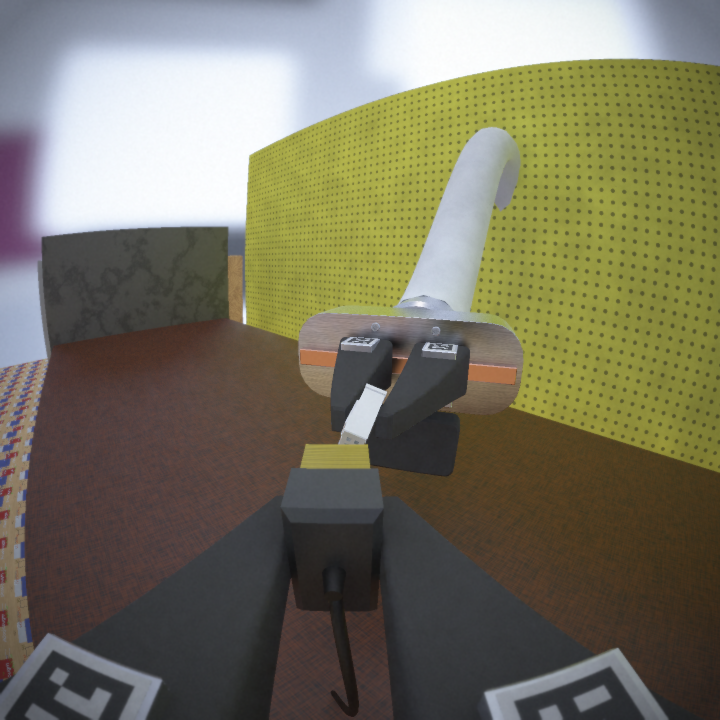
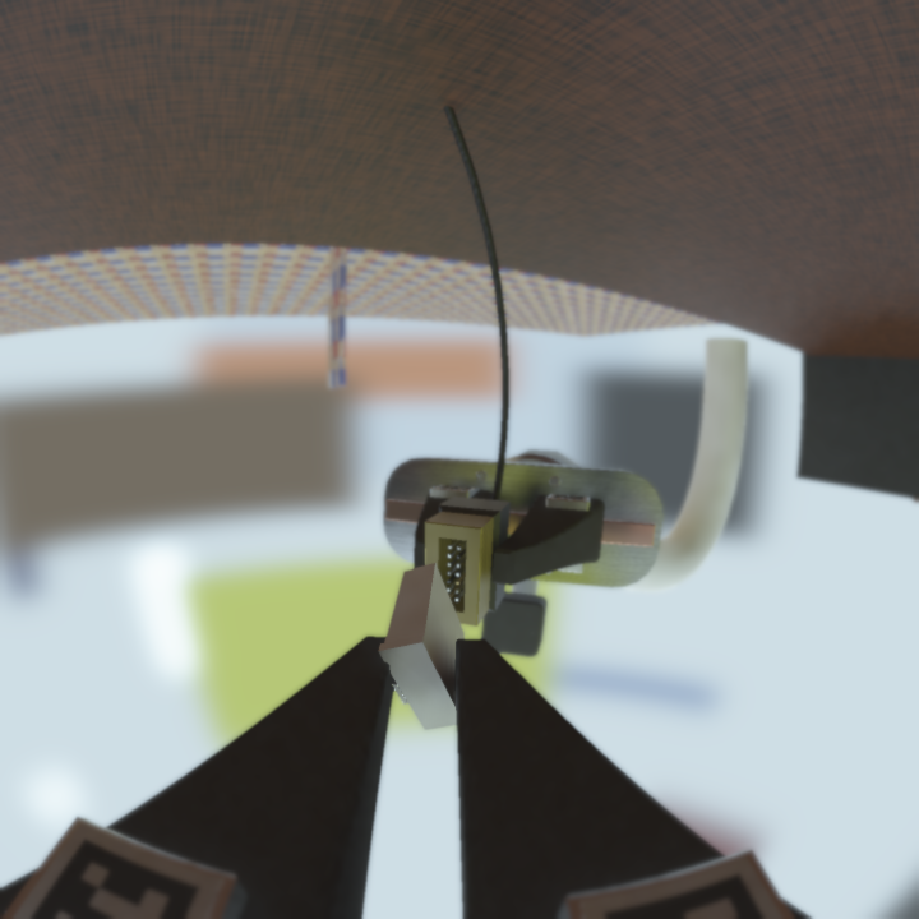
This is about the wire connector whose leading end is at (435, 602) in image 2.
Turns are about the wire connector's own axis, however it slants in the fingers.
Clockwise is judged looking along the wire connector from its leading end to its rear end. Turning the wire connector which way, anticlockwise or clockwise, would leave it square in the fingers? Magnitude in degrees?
anticlockwise, 20°
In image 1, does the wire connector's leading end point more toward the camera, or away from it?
toward
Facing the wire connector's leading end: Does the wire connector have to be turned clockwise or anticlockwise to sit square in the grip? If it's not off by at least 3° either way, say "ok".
anticlockwise
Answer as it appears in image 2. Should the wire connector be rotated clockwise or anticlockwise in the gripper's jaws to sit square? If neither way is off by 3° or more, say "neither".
clockwise
